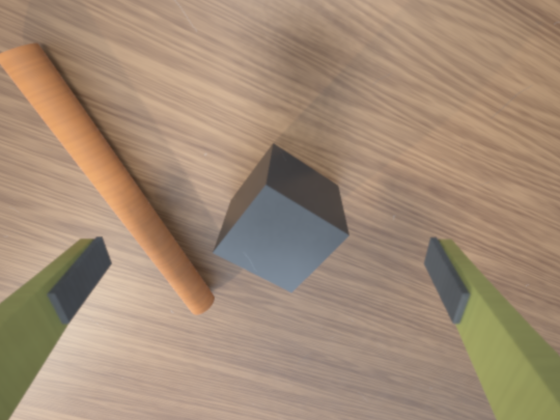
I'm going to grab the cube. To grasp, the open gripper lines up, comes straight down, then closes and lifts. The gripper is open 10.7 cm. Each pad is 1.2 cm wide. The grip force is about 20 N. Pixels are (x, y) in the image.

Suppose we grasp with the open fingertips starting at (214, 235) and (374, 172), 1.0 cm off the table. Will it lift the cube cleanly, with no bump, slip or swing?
Yes.
